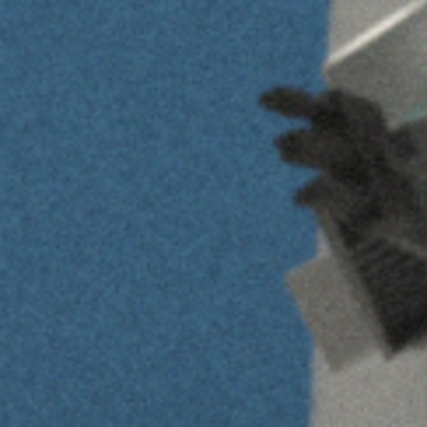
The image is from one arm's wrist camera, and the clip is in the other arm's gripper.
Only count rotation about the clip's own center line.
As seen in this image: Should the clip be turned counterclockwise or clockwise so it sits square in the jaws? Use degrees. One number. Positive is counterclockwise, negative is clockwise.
7
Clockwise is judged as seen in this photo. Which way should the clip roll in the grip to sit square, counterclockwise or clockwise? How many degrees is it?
counterclockwise, 7°
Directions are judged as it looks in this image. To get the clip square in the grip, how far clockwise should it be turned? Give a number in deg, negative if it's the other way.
-7
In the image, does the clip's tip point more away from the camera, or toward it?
toward
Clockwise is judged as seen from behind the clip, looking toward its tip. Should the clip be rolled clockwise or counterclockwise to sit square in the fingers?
clockwise
